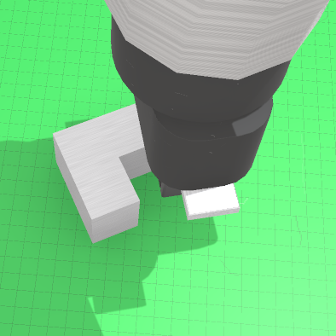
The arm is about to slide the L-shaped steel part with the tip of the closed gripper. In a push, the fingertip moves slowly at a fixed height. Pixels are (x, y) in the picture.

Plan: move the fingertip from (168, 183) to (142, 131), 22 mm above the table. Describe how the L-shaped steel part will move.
It slides, and turns counterclockwise by about 30° (seen from above).
